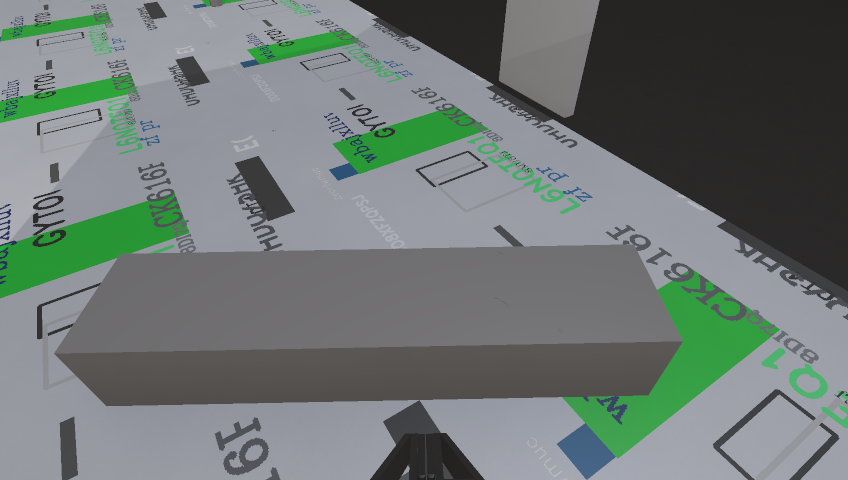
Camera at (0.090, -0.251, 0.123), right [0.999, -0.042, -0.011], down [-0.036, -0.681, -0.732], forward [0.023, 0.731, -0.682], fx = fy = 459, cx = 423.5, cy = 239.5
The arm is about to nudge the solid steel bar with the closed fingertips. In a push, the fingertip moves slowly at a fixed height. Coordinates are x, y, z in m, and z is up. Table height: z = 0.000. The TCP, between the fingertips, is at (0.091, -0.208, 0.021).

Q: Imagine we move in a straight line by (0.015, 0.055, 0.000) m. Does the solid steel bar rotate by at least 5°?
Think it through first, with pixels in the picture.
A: The push goes from (425, 445) to (467, 263).
In the picture, it goes mostly up.
The center of mass is at (377, 322). Projected to the push's height, it's at (375, 307).
The push's line passes right of the center of mass.
Pushing up, right of the center of mass, turns it counterclockwise.
Answer: Yes.

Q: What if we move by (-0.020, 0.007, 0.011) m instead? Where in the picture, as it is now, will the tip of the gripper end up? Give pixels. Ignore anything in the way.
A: (330, 394)

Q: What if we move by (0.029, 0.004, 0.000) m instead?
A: (550, 420)

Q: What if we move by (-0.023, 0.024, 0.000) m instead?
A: (334, 355)

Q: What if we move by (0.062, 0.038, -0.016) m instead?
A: (622, 334)

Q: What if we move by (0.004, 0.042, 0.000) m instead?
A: (432, 297)

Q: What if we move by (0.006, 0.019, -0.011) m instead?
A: (445, 390)
